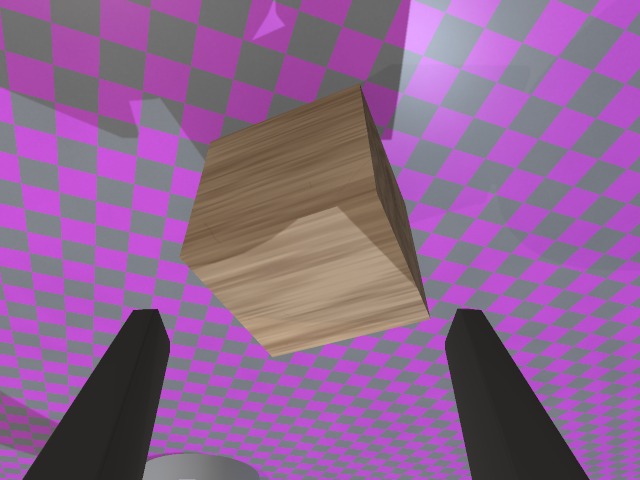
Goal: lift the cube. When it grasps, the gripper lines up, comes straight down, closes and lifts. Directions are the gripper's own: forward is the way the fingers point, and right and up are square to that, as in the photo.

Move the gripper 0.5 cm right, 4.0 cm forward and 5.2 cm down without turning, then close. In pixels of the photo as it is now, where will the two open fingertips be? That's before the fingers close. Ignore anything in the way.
[229, 315] and [411, 315]

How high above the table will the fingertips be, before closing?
2.0 cm

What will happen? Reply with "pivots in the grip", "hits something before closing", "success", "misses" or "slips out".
misses

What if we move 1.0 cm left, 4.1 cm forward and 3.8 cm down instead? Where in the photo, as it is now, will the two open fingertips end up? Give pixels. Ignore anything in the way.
[184, 291] and [377, 291]

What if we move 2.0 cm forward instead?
[180, 264] and [435, 264]

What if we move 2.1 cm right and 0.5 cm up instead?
[250, 313] and [544, 313]

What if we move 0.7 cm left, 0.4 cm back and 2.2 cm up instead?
[103, 277] and [445, 278]

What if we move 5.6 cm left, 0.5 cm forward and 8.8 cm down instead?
[69, 448] and [254, 447]

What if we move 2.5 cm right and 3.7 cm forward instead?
[275, 221] and [506, 222]

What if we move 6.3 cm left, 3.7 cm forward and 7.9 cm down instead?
[72, 361] and [241, 360]
